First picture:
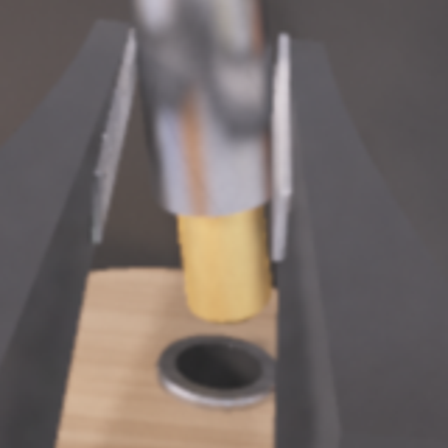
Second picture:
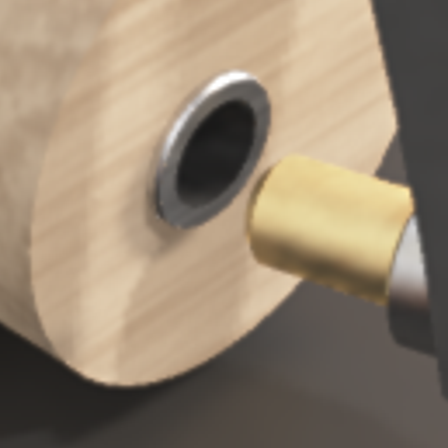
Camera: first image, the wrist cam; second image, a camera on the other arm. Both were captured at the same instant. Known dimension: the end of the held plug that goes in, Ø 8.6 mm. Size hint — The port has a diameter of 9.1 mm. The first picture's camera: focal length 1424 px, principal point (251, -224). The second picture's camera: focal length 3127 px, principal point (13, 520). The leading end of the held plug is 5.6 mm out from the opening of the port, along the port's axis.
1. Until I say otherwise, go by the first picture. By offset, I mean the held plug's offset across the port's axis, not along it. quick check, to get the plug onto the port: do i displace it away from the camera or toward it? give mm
toward the camera, 1.4 mm

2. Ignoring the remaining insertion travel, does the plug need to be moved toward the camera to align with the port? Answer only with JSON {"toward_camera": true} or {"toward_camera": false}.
{"toward_camera": true}

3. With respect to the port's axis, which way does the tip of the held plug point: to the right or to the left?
Right

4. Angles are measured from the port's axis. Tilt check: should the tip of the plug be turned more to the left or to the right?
left

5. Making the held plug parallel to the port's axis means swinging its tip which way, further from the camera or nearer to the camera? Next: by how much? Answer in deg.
5 degrees nearer

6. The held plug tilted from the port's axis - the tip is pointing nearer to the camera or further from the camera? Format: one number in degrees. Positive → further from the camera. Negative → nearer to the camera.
5
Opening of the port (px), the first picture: (218, 366)
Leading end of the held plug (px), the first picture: (230, 308)
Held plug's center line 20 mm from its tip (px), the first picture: (211, 128)
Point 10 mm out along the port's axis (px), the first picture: (228, 273)
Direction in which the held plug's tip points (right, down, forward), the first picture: [0.09, 0.98, 0.20]
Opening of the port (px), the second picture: (215, 153)
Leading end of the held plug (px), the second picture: (264, 204)
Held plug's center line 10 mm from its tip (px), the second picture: (382, 243)
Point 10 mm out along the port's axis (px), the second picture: (316, 211)
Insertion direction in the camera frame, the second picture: [-0.71, -0.49, 0.51]
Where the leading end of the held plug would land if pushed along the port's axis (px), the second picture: (208, 172)
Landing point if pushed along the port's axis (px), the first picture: (225, 359)
